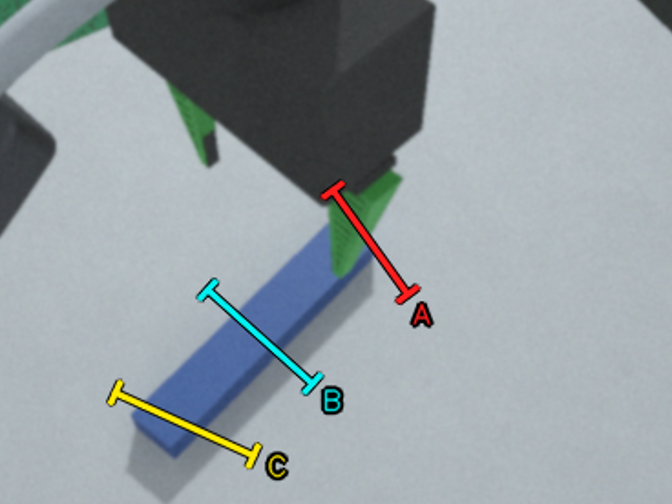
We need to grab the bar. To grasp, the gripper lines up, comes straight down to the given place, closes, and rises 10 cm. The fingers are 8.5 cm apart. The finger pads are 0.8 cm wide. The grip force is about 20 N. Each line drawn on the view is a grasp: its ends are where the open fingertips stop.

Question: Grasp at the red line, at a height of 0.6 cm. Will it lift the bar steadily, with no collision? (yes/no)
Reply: no
